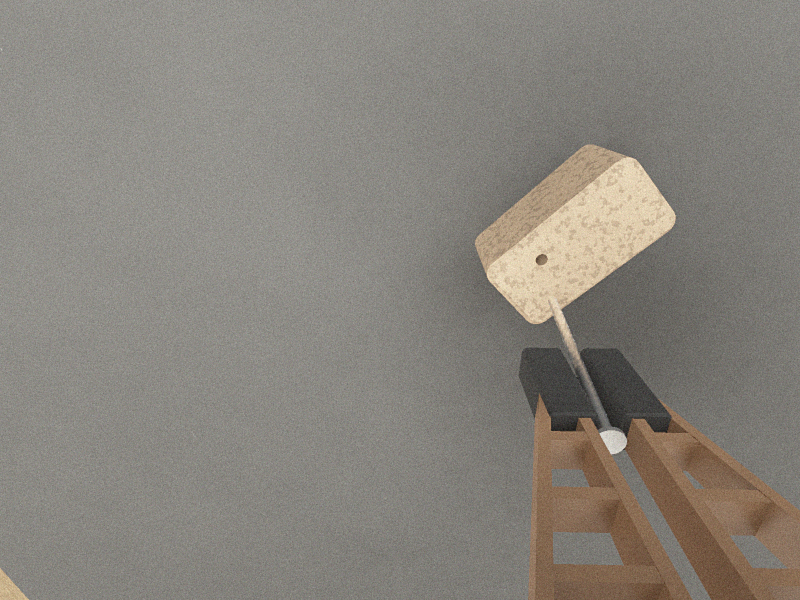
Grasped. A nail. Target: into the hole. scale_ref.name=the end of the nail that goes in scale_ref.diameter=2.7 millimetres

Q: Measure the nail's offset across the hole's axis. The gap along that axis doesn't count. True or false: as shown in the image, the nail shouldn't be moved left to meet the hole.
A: False
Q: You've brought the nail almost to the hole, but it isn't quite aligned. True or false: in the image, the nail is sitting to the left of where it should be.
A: False
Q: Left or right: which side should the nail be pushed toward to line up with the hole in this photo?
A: left
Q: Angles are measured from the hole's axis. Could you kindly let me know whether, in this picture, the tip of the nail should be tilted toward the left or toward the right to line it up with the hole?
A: The tip should be tilted toward the left.
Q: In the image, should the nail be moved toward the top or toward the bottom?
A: Top
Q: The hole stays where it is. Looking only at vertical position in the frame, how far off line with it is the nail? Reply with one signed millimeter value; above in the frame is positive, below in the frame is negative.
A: -9.6 mm
